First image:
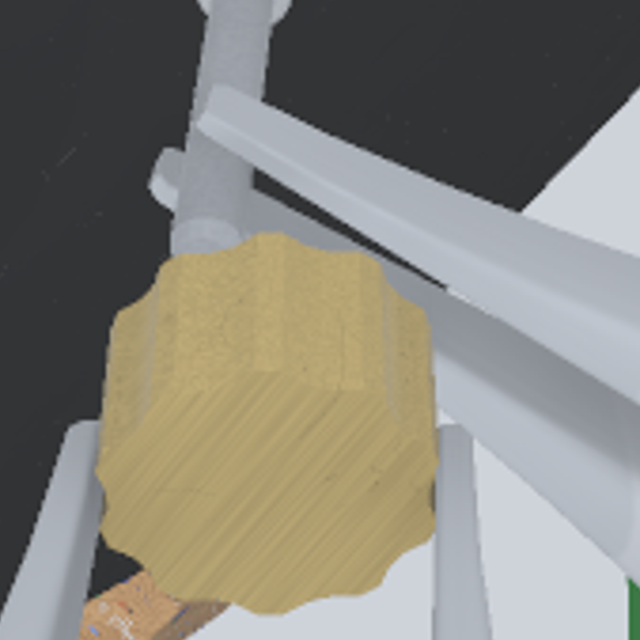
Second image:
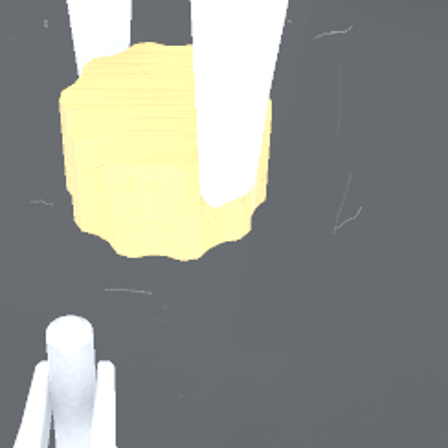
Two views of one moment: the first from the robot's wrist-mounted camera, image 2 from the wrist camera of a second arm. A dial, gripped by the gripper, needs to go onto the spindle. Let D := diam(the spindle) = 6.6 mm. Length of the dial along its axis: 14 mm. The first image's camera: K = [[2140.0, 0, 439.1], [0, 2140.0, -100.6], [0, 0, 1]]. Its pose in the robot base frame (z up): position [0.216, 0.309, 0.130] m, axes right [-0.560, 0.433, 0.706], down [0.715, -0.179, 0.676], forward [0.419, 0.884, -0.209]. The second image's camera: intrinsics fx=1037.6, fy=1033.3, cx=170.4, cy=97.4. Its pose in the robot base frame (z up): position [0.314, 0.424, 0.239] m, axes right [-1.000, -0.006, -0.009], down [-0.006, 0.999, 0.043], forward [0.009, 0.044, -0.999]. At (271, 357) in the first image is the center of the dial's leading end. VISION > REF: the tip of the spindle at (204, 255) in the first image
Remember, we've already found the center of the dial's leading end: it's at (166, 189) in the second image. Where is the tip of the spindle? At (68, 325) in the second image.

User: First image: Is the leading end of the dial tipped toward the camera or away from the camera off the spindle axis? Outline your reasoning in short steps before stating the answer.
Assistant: If it were straight, the dial would be seen about 43° from end-on
It's seen about 45° from end-on
Its rear end leans 45 - 43 = 2° away from the camera, so its leading end points toward the camera
Answer: Toward
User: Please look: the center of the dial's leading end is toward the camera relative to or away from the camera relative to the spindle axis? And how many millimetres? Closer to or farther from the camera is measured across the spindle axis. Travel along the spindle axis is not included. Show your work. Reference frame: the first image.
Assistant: The first image: leading end at (271, 357), spindle at (204, 255)
The second image: leading end at (166, 189), spindle at (68, 325)
Let g be the gap along the axis, d the offset away from the first image's camera, and s the offset to the right in the first image
s ≈ 6.4 mm
In the first image it looks 6.8 mm out along the axis: 0.65 g + 0.76 d - 0.02 s = 6.8
In the second image it looks 15.4 mm out along the axis: 0.69 g - 0.21 d - 0.69 s = 15.4
Solving: g = 25.0 mm, d = -12.3 mm
Answer: Toward, 12.3 mm
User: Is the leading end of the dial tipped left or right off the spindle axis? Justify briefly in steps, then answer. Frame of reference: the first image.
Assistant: Leading end at (271, 357)
10 mm back along its center line: (269, 456)
If it were straight, that would be at (262, 453)
The difference has a component of 8.1 px right
At about 13.94 px/mm, that's 8.1 / 13.94 = 0.6 mm
Its rear end leans asin(0.6 / 10) = 3° that way, so its leading end points left
Answer: Left
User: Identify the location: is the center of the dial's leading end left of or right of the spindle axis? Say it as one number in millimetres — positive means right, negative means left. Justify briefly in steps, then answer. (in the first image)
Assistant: Leading end at (271, 357), spindle at (204, 255)
Gap along the axis ≈ 24.9 mm
Pushed straight on, it lands at (291, 157)
Its miss has a component of 74.1 px right
Scale that way ≈ 11.51 px/mm
Offset = 74.1 / 11.51 = 6.4 mm
Answer: 6.4
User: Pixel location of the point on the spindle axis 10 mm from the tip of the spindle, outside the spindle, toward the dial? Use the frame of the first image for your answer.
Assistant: (193, 332)
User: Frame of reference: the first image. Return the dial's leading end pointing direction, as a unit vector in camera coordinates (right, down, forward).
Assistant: [-0.05, -0.54, 0.84]
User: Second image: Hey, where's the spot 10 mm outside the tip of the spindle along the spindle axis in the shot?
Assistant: (64, 272)
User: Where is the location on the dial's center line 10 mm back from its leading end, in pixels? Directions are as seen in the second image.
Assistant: (165, 127)
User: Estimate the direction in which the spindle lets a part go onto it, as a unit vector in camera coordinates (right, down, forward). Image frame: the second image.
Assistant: [0.00, 0.83, 0.56]
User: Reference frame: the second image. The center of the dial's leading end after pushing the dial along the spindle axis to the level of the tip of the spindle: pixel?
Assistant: (166, 329)
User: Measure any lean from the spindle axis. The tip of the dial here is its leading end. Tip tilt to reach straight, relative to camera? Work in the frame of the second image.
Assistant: 4° toward the camera.
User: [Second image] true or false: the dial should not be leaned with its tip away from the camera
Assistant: true
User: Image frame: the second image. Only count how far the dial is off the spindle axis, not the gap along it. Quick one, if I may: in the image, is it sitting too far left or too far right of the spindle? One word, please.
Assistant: right
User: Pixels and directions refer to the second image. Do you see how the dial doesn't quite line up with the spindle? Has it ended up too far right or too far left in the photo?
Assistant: It's ended up too far right.
